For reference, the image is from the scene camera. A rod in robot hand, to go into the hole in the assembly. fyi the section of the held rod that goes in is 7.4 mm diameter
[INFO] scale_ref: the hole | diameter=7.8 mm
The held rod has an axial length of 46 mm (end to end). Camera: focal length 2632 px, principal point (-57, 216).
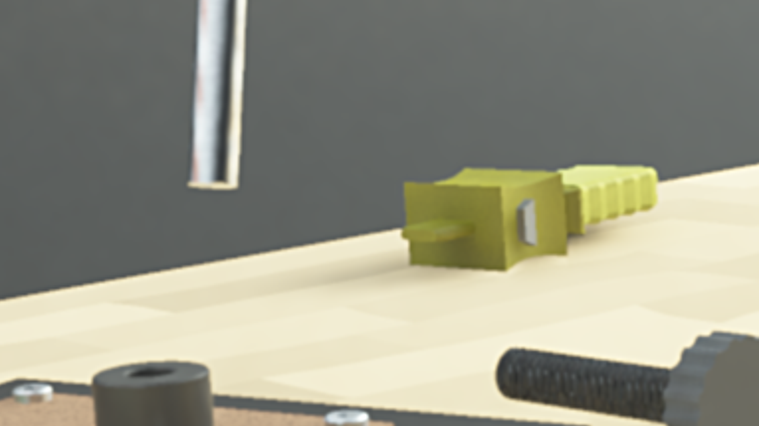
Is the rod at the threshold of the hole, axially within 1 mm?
no
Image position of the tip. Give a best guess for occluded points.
(212, 185)
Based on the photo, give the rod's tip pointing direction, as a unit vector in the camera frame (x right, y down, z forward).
[-0.06, 1.00, -0.08]
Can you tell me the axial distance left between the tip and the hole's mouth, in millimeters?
30.7 mm
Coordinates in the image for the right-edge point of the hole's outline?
(174, 370)
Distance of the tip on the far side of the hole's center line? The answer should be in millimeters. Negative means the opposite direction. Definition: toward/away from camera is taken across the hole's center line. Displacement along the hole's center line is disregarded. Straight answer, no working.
-13.5
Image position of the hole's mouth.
(150, 371)
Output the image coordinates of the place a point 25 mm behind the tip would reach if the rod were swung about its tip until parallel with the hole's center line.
(199, 21)
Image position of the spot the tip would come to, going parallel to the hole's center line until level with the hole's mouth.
(228, 383)
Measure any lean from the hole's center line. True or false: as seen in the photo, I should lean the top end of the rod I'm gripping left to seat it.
True
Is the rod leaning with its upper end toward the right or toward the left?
Its upper end is leaning toward the right.
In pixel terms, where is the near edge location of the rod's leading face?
(213, 183)
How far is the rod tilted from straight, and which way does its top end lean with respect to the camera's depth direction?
13.0 degrees, top end away from the camera
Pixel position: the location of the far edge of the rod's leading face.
(211, 187)
